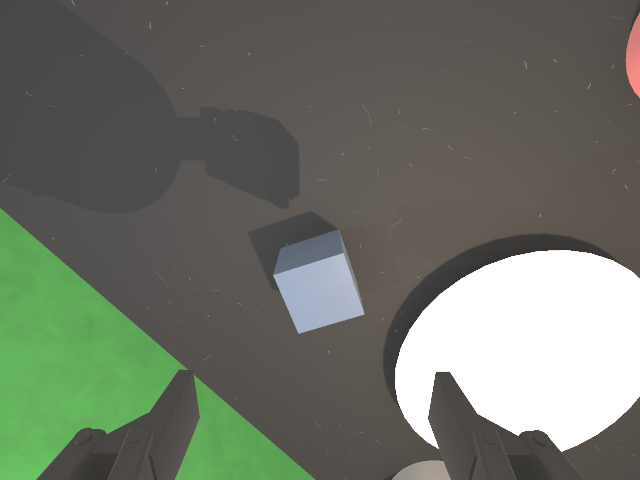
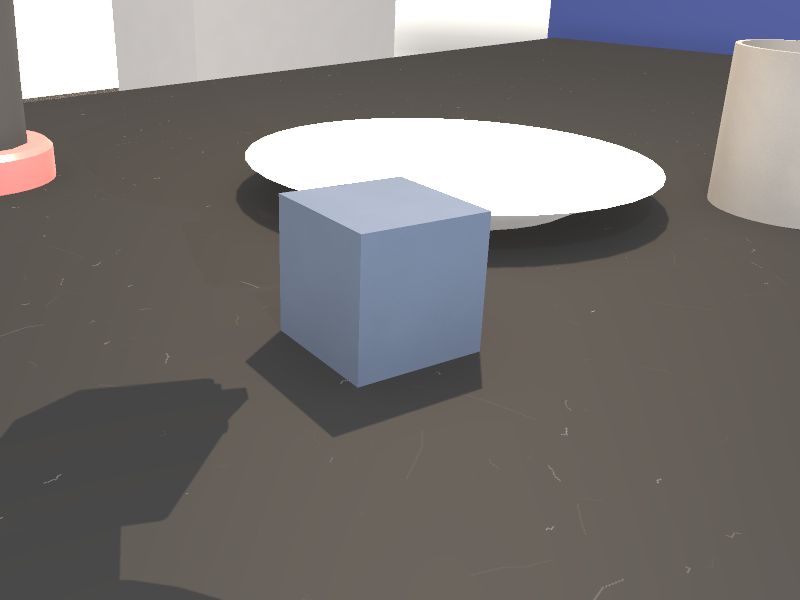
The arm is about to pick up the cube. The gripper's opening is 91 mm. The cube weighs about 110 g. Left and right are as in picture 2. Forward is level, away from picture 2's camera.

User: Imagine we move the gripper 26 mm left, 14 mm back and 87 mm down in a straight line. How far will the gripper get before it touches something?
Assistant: All the way
